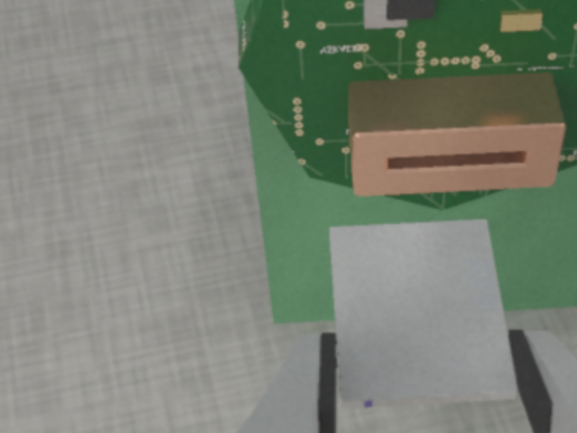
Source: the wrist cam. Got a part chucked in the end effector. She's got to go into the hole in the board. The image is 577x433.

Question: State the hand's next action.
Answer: Move the part 9.6 mm right and 14.3 mm away from the camera. Then slide it straight in.
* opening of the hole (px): (457, 162)
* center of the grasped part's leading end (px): (407, 227)
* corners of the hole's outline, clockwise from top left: (388, 159), (527, 152), (525, 164), (387, 171)
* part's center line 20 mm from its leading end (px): (420, 330)
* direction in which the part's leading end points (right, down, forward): [-0.07, -0.82, 0.56]
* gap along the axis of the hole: 26.7 mm
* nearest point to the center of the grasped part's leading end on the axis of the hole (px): (476, 276)
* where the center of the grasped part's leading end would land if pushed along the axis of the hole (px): (393, 109)
